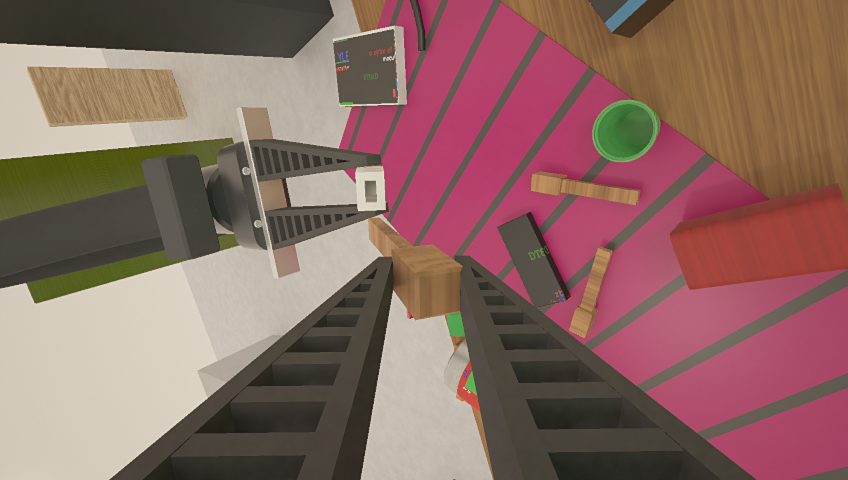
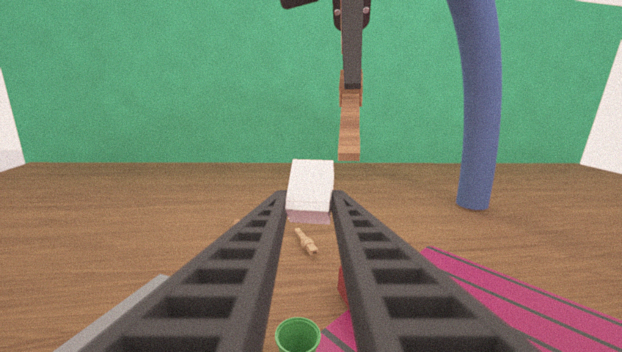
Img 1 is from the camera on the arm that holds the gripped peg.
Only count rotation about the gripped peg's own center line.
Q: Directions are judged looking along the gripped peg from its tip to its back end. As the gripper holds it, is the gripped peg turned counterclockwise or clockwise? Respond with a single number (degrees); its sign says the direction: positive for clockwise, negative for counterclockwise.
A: 0
